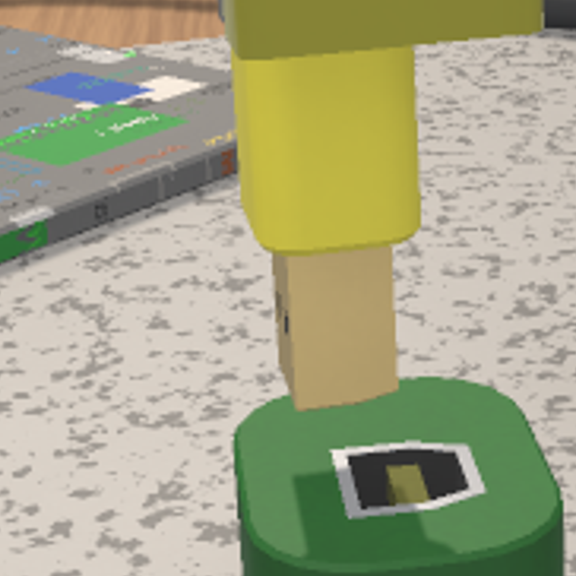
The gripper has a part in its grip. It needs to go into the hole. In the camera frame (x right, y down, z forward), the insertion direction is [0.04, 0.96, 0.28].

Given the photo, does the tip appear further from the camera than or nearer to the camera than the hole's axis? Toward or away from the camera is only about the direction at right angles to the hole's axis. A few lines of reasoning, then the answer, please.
Tip at (339, 383), hole at (408, 476)
Gap along the axis ≈ 5.5 mm
Pushed straight in, it lands at (343, 454)
Its miss has a component of 24.9 px further from the camera
Scale that way ≈ 6.52 px/mm
Offset = 24.9 / 6.52 = 3.8 mm
Final answer: Further
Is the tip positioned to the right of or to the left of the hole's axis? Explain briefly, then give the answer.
Tip at (339, 383), hole at (408, 476)
Gap along the axis ≈ 5.5 mm
Pushed straight in, it lands at (343, 454)
Its miss has a component of 63.6 px to the left
Scale that way ≈ 14.39 px/mm
Offset = 63.6 / 14.39 = 4.4 mm
Final answer: Left
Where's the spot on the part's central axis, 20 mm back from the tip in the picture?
(323, 108)
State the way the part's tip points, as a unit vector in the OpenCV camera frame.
[0.04, 0.96, 0.28]
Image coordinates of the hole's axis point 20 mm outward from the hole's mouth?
(395, 201)
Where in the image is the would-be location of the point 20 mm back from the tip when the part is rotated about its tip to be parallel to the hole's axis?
(323, 108)
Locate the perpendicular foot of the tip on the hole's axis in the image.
(404, 402)
